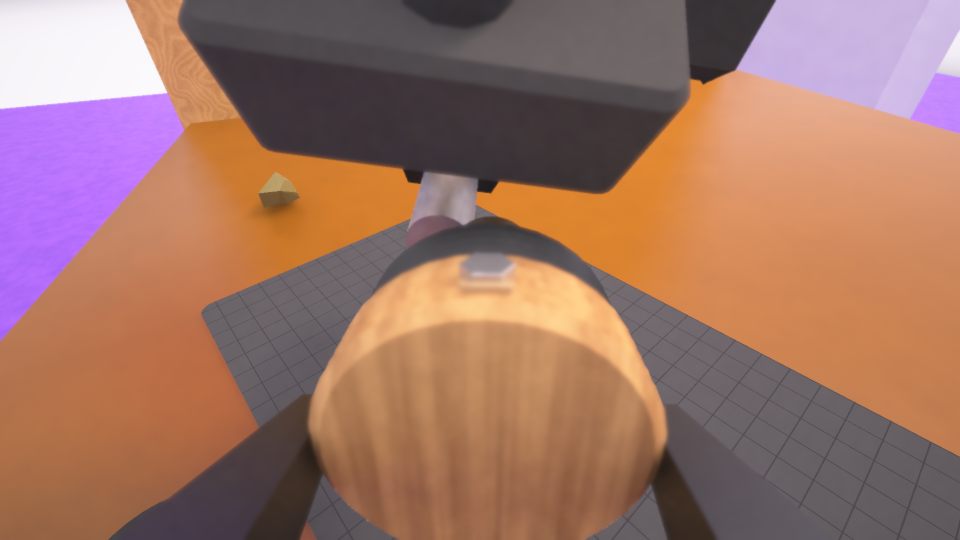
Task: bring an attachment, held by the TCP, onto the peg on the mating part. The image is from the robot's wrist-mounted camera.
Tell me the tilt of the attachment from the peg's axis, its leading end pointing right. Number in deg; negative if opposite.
1
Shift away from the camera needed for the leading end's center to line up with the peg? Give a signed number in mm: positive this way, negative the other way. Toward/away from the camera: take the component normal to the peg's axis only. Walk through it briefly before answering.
Leading end at (491, 256), peg at (439, 243)
Gap along the axis ≈ 2.8 mm
Pushed straight on, it lands at (491, 249)
Its miss has a component of 0.7 px farther from the camera
Scale that way ≈ 3.08 px/mm
Offset = 0.7 / 3.08 = 0.2 mm
=> -0.2
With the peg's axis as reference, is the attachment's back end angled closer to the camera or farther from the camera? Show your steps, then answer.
If it were straight, the attachment would be seen about 39° from end-on
It's seen about 24° from end-on
Its back end leans 39 - 24 = 15° closer to the camera, so its leading end points farther from the camera
=> Closer
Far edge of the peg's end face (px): (437, 268)
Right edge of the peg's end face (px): (472, 246)
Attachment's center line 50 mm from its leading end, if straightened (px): (485, 448)
